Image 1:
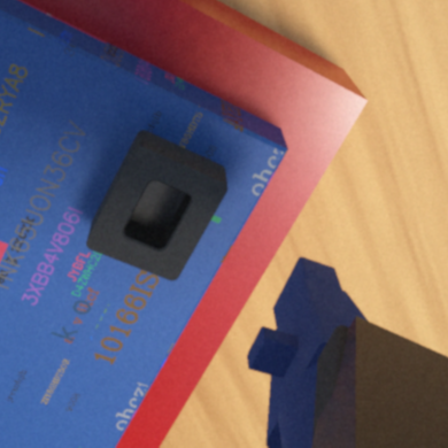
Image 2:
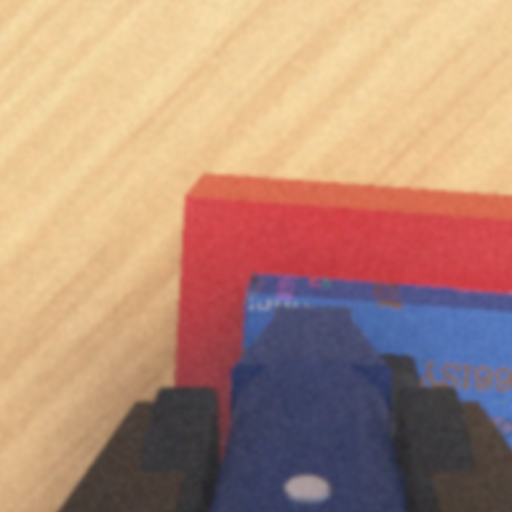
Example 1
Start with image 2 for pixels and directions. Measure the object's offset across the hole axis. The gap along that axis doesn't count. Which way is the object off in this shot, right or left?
It's off to the left.
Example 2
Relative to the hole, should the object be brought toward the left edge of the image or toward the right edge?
It should be brought toward the right edge.
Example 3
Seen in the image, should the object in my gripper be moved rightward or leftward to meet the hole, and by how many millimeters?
Rightward, 5 mm
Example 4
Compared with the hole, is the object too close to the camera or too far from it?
Too close
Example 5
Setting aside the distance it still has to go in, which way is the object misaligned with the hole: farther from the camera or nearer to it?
Nearer
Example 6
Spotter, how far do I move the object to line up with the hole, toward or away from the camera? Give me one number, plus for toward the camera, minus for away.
-23 mm
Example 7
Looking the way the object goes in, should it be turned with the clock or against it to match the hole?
With it
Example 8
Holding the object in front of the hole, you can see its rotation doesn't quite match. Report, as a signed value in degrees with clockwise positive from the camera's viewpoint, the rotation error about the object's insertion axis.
-4.1 degrees
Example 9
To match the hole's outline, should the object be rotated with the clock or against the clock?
with
